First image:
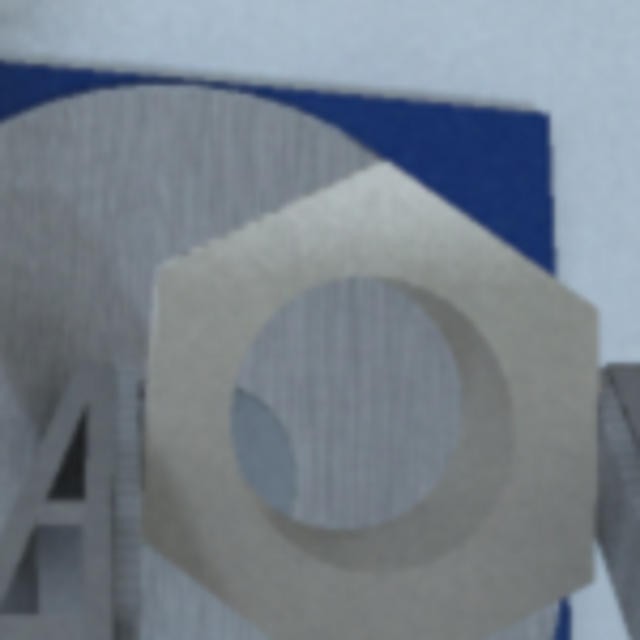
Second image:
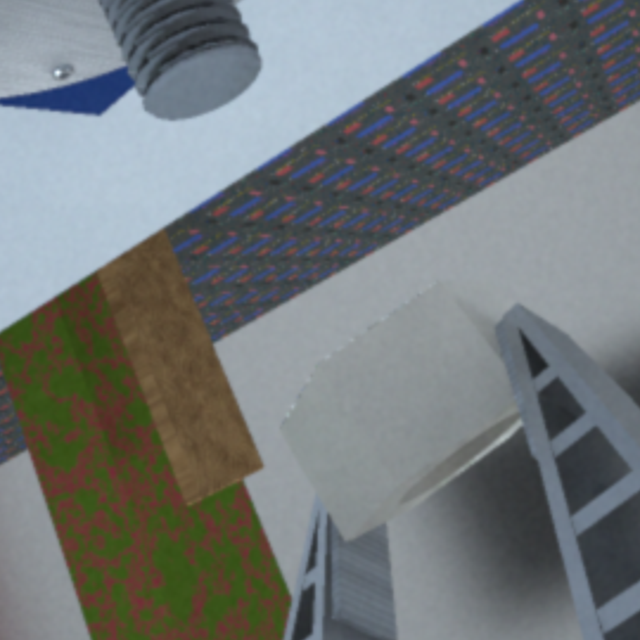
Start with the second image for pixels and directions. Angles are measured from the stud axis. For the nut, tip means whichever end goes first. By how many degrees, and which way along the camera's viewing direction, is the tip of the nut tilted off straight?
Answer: 11° away from the camera

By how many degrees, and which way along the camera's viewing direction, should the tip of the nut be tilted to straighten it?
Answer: 11° toward the camera

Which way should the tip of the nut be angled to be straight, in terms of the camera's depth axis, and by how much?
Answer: Toward the camera, 11°

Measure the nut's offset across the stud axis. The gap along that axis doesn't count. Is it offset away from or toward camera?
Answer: Away

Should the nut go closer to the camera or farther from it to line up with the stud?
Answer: Closer

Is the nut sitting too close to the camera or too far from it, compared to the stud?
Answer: Too far

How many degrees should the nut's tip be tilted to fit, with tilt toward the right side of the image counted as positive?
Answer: 9°

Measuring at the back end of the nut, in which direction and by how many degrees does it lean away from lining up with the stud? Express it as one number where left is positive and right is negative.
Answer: -9°

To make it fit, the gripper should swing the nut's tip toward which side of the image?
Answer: Right

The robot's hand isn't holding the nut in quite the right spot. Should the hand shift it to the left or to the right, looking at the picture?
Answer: It should shift it to the left.

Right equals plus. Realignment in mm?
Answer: -7.2 mm
